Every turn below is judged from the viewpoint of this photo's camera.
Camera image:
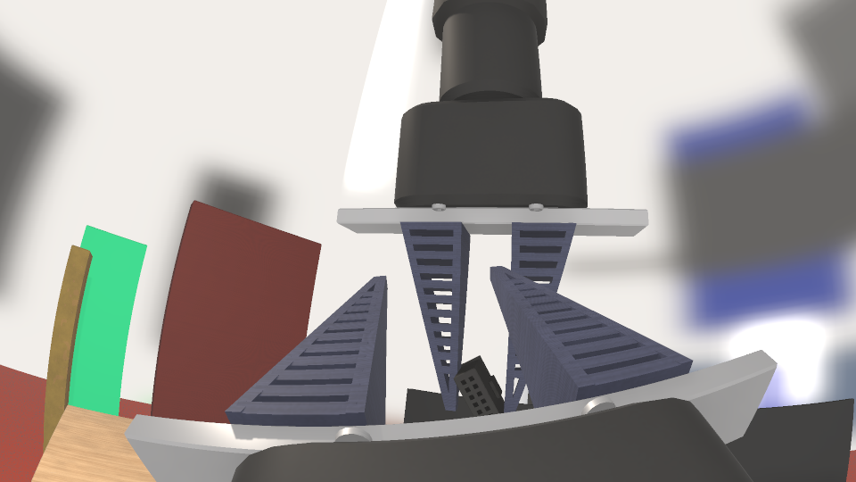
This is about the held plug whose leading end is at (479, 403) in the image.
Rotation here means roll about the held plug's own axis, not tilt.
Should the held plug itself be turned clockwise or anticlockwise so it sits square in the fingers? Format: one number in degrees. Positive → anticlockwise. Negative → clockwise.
-30

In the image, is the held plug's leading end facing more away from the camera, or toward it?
toward
